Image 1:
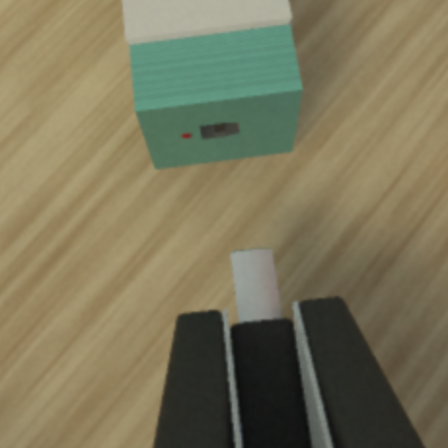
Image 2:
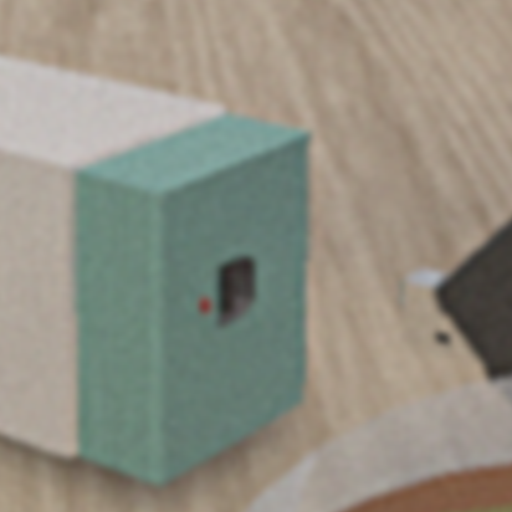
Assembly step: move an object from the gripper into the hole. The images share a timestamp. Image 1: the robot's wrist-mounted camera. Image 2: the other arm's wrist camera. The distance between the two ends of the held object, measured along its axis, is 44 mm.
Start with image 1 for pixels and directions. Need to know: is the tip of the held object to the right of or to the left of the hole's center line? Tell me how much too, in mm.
right, 2.5 mm

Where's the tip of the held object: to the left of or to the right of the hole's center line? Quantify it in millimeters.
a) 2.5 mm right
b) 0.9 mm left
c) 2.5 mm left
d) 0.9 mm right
a

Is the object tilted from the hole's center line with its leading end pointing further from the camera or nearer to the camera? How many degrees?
further, 1°

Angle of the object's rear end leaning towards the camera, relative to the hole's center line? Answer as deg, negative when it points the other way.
1

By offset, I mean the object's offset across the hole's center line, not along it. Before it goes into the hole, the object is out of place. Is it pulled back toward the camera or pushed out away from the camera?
Pulled back

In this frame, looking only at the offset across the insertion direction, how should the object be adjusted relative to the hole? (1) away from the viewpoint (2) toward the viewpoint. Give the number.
1
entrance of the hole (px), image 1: (220, 130)
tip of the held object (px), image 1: (251, 253)
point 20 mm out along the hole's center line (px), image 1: (234, 233)
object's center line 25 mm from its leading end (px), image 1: (271, 408)
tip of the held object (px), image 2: (418, 302)
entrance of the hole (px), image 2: (236, 289)
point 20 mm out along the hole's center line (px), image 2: (373, 328)
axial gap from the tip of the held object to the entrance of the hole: 24.6 mm
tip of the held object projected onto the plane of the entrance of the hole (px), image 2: (248, 255)
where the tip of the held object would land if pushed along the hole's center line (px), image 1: (231, 122)
